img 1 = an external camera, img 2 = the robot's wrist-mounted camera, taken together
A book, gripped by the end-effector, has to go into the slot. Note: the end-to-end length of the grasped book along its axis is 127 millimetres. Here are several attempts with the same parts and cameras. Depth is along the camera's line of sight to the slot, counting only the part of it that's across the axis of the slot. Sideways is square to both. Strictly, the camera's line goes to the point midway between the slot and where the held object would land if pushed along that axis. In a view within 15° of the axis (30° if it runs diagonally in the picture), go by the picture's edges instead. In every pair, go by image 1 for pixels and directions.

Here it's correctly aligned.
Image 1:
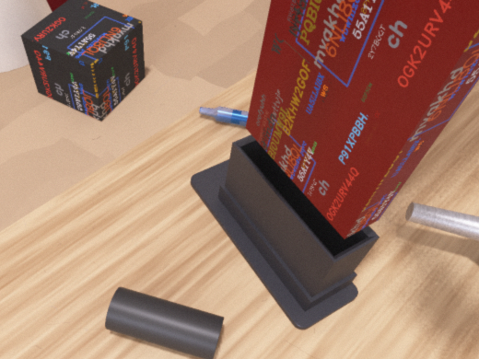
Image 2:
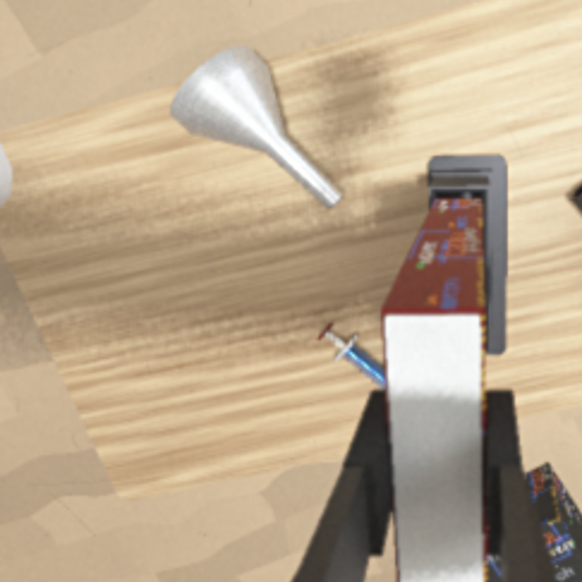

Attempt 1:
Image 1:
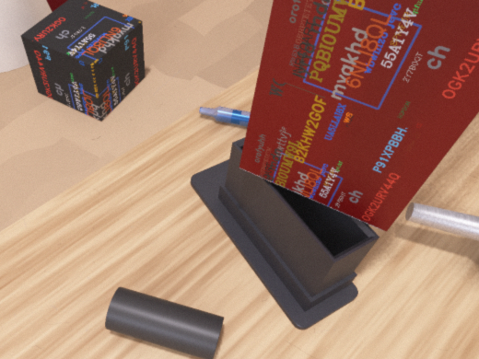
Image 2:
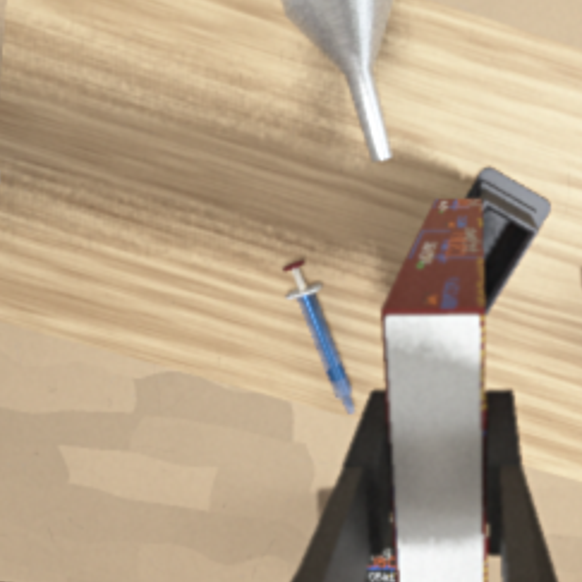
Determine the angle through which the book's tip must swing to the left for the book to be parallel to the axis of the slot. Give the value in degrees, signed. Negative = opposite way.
0

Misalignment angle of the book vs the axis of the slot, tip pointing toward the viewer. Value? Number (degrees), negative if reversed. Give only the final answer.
0

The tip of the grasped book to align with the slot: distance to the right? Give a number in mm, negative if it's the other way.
-6.3

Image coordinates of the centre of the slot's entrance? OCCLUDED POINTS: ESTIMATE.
(301, 186)

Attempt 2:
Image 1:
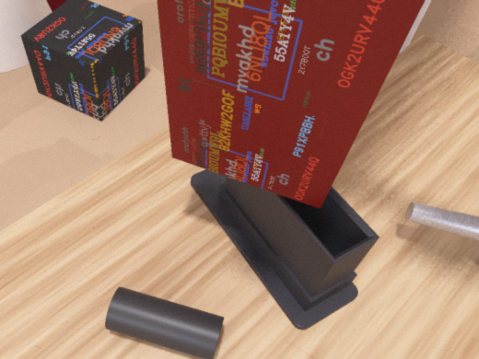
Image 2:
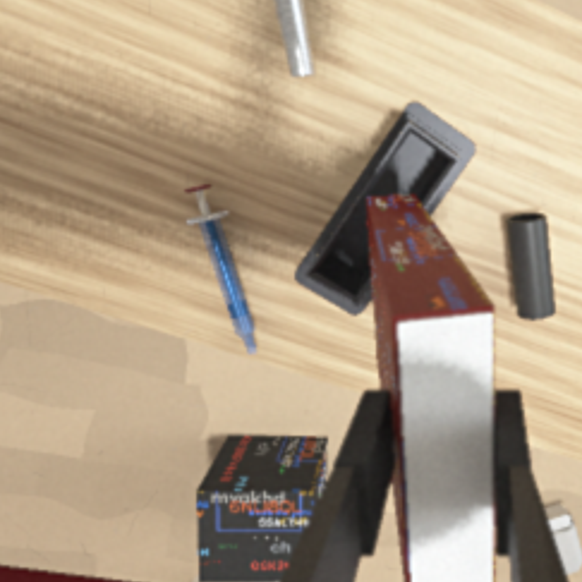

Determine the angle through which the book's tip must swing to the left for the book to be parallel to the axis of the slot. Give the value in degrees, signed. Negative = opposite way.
1

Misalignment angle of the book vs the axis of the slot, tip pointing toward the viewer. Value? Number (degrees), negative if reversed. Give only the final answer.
-7

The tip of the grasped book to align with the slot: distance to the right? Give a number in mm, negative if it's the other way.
25.6

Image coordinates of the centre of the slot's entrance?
(301, 186)

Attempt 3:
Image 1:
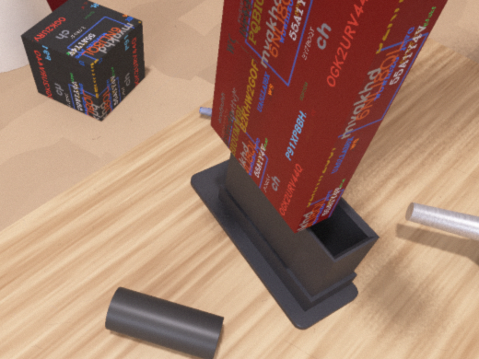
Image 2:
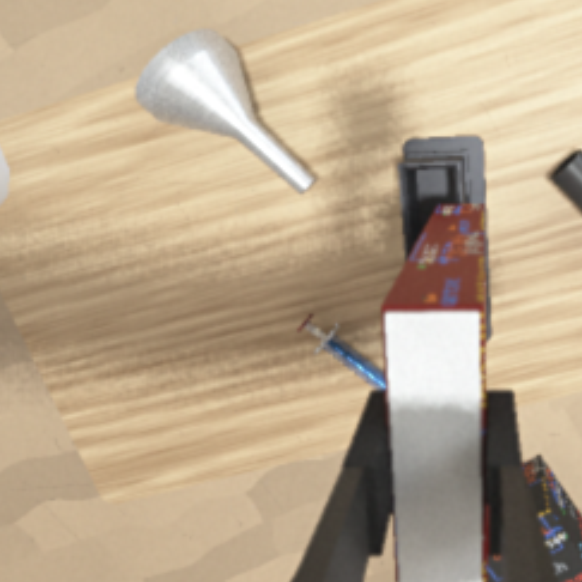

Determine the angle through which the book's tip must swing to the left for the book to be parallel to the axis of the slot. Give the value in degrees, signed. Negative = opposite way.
0

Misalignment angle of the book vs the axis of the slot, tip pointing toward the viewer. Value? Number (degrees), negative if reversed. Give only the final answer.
0

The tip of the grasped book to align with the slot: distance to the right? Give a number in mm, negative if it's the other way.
18.4

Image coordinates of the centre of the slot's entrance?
(301, 186)

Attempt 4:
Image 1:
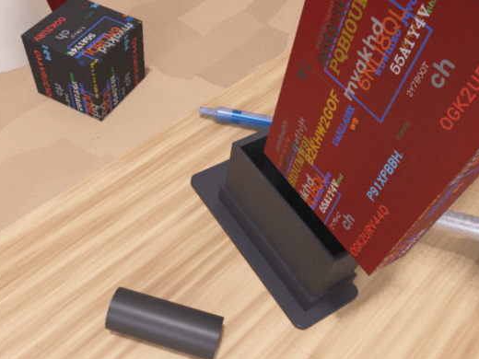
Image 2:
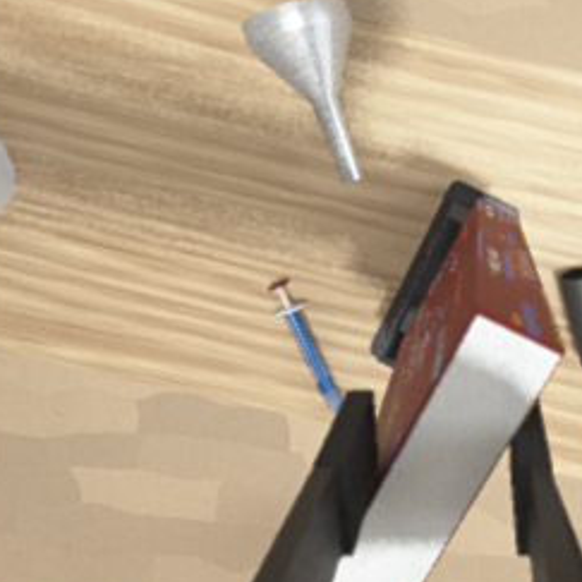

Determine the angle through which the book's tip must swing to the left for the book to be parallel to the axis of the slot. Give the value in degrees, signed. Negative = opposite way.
0

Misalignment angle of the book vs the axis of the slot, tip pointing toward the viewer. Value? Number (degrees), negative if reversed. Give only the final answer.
0

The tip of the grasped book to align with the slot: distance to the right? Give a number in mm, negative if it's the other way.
-13.9

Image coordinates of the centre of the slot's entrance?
(301, 186)
